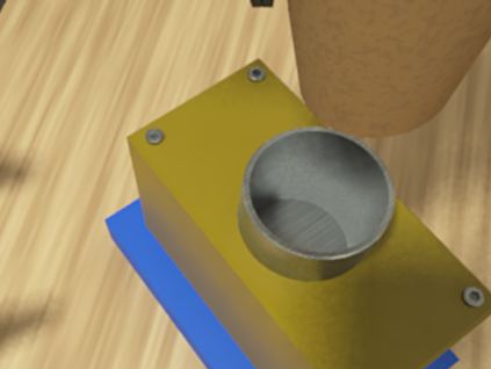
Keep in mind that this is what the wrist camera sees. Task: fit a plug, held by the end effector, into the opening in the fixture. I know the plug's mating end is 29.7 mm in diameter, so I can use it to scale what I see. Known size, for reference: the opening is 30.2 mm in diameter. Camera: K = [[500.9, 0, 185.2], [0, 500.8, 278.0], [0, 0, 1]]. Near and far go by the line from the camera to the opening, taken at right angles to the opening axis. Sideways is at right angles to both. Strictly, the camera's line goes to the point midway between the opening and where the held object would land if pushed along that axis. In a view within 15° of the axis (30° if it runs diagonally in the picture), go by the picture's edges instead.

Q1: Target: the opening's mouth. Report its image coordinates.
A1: [318, 188]

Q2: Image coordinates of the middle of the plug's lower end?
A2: [374, 75]

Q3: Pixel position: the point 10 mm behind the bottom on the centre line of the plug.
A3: [385, 29]

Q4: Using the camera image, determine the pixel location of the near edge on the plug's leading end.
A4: [348, 134]

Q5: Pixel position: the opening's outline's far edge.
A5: [342, 136]

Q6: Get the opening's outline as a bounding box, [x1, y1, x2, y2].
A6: [249, 130, 388, 252]

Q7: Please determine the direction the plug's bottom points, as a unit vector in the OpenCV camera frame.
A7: [0.18, 0.35, 0.92]

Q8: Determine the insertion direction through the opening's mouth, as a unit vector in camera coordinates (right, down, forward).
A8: [0.02, 0.34, 0.94]

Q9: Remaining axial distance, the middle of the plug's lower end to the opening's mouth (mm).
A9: 26 mm

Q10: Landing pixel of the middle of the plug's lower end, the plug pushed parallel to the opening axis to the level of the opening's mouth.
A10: [335, 160]

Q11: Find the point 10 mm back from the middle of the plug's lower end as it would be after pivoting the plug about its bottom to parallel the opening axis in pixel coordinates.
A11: [395, 29]

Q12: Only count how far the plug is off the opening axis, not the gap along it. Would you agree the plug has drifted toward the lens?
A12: No

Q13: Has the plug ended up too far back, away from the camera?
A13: Yes
